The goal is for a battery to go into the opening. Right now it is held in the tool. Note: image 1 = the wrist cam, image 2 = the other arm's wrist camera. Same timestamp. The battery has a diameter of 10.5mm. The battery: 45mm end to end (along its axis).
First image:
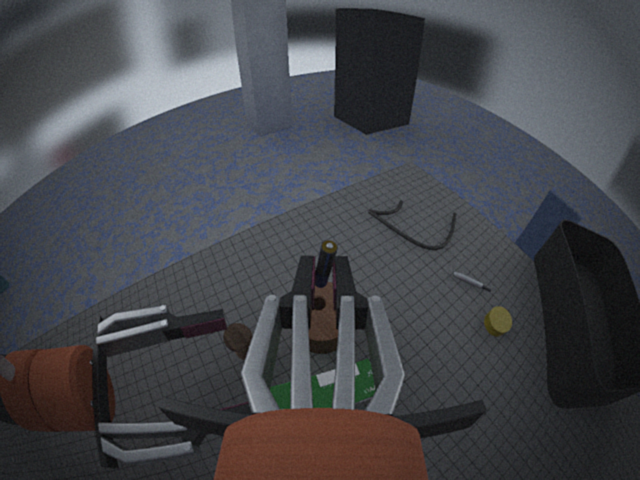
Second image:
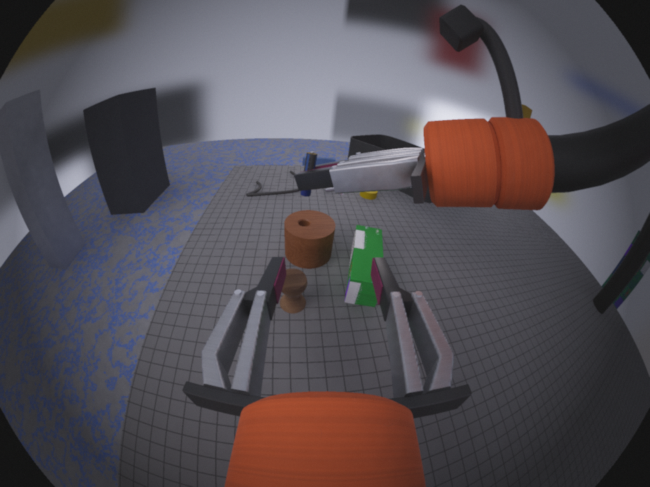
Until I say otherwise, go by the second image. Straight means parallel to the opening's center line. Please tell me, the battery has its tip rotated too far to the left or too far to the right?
Too far to the left.
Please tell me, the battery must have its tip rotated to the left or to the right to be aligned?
To the right.
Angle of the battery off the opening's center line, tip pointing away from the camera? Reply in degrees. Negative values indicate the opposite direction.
-5.9
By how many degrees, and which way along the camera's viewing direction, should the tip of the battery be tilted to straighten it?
5.9° away from the camera
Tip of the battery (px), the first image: x=320, y=282
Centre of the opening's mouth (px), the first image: x=318, y=303
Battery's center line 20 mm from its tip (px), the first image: x=324, y=267
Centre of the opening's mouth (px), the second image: x=304, y=222
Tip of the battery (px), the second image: x=305, y=194
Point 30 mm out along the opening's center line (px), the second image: x=305, y=198
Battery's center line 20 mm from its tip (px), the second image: x=308, y=176
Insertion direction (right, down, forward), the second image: [-0.09, 0.77, 0.63]
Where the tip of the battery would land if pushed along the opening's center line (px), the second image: x=304, y=221
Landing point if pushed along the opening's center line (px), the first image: x=320, y=301
